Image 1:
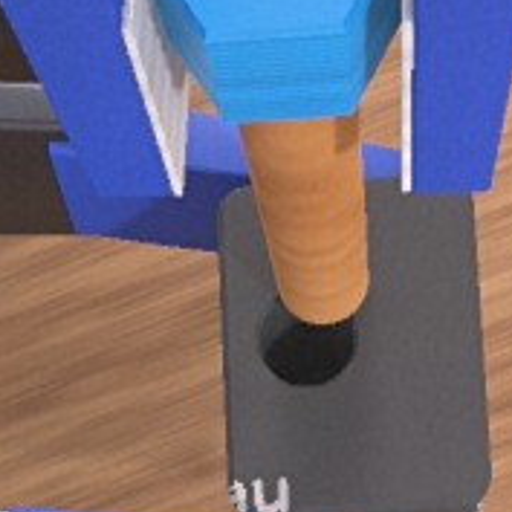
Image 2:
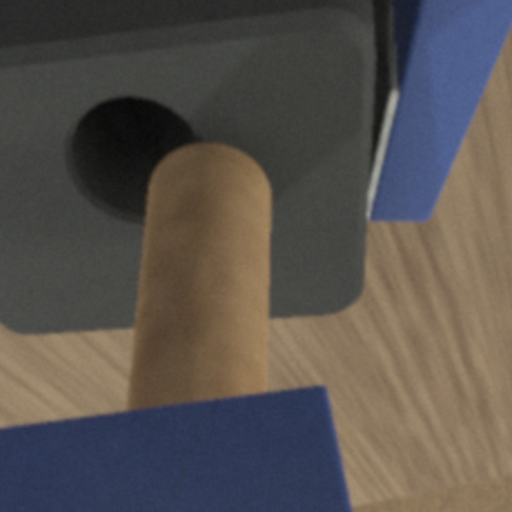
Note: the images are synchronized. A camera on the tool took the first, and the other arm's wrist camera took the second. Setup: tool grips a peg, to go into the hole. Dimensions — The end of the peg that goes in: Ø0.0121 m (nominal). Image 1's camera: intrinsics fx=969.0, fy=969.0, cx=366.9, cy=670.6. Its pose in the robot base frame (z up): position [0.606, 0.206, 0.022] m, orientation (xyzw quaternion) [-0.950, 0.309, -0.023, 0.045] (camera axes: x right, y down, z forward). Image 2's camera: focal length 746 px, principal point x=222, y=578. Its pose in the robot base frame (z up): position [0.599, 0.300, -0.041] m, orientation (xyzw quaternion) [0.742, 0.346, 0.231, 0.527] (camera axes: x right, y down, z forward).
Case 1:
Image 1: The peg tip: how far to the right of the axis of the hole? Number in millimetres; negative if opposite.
3.7
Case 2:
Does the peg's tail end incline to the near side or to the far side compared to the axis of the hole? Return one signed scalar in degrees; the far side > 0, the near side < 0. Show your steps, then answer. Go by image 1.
If it were straight, the peg would be seen about 27° from end-on
It's seen about 27° from end-on
Its tail end leans 27 - 27 = 0°
Final answer: 0
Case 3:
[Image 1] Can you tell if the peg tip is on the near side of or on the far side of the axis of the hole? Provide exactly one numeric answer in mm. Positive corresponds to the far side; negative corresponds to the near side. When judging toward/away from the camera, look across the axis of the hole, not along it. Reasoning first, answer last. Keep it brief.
Image 1: tip at x=323, y=285, hole at x=306, y=338
Image 2: tip at x=210, y=187, hole at x=137, y=164
Let g be the gap along the axis, d the offset away from image 1's camera, and s the offset to the right in image 1
s ≈ 3.7 mm
In image 1 it looks 6.1 mm out along the axis: 0.42 g + 0.91 d - 0.03 s = 6.1
In image 2 it looks 0.7 mm out along the axis: 0.63 g - 0.36 d + 0.69 s = 0.7
Solving: g = 0.8 mm, d = 6.5 mm
Final answer: 6.5
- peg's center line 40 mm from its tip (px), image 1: x=293, y=79
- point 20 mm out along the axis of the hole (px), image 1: x=288, y=262
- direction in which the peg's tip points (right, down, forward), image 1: [0.03, 0.09, 1.00]
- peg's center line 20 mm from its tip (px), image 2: x=200, y=348
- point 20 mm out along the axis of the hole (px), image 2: x=119, y=324
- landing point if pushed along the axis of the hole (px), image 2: x=210, y=182
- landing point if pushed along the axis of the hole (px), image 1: x=324, y=287
